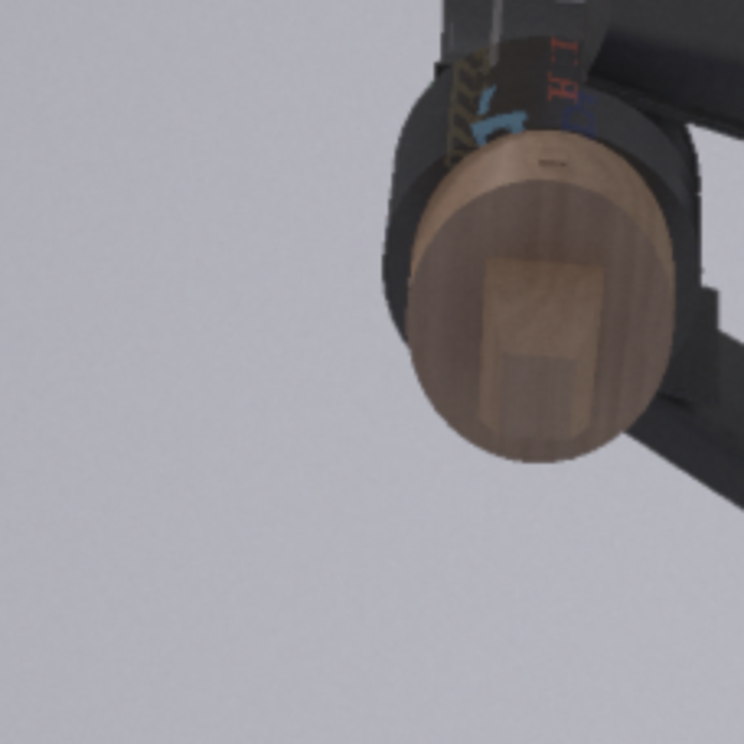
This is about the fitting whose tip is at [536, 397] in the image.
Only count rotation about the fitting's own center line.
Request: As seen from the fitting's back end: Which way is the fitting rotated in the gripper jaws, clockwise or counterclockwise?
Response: clockwise
